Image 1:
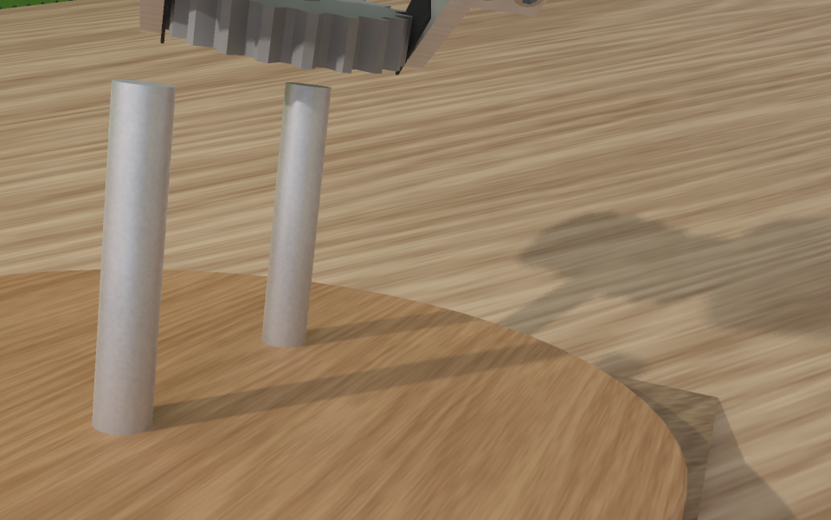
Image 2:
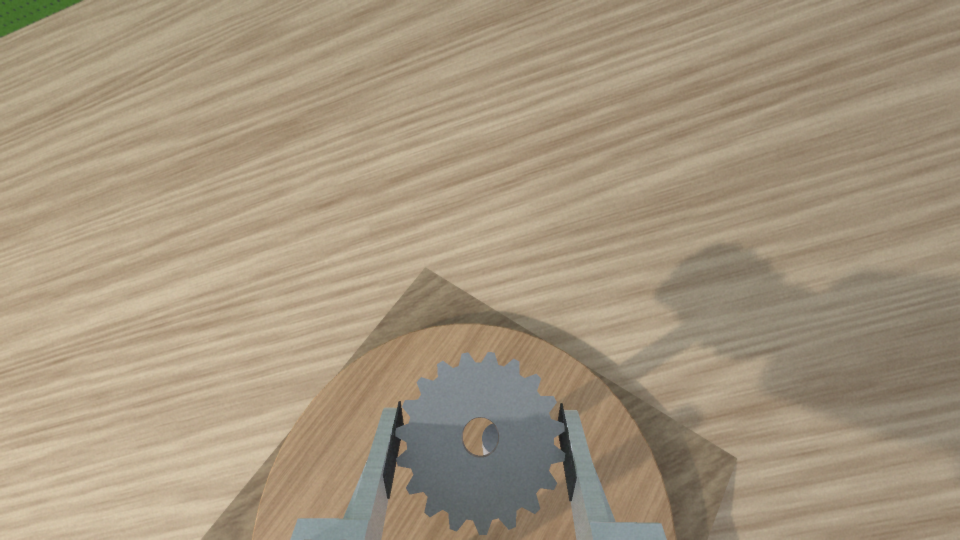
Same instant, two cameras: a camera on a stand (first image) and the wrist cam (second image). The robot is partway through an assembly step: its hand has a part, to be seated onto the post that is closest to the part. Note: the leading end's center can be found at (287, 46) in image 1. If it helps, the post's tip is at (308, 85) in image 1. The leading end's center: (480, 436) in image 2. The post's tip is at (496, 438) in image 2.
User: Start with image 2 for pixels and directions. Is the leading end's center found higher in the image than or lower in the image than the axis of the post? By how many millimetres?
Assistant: lower, 0.2 mm
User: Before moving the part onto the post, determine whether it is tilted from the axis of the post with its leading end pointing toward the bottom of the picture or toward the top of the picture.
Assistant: up
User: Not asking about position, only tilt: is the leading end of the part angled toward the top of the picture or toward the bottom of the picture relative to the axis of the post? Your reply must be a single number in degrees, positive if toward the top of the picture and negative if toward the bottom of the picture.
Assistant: 8
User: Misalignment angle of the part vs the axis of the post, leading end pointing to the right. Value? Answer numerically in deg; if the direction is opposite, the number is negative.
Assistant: -1
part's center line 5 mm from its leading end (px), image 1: (290, 23)
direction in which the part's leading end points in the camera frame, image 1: [-0.17, 0.93, 0.33]
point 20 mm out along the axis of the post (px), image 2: (498, 430)
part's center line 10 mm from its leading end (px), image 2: (480, 437)
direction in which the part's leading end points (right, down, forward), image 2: [0.00, 0.34, 0.94]
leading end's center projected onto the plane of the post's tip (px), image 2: (480, 439)
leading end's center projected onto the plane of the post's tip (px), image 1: (283, 82)
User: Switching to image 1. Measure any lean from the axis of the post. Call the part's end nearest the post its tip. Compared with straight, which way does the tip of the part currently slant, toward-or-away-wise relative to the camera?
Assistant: Away from the camera
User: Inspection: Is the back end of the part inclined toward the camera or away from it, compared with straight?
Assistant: The back end is inclined 8° toward the camera.
